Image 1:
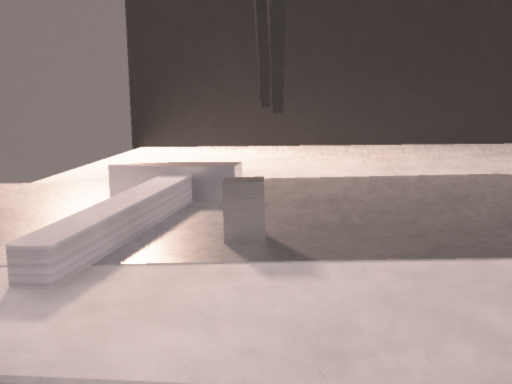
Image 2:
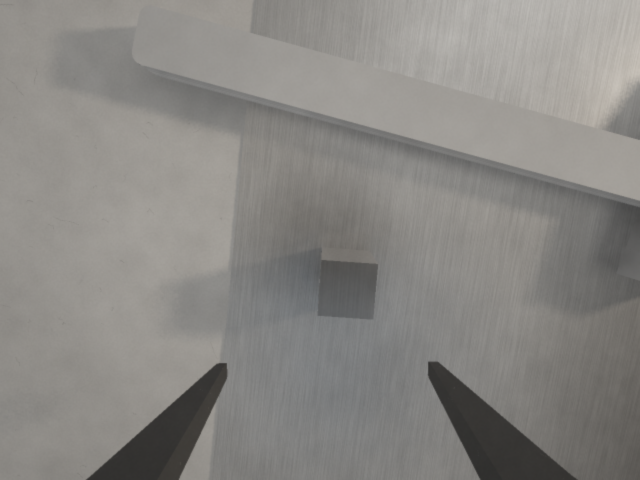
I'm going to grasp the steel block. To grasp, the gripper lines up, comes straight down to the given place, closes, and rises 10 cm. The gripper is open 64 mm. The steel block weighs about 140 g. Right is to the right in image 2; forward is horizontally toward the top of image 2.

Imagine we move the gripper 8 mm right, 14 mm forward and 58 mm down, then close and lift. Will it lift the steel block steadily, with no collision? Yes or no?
Yes
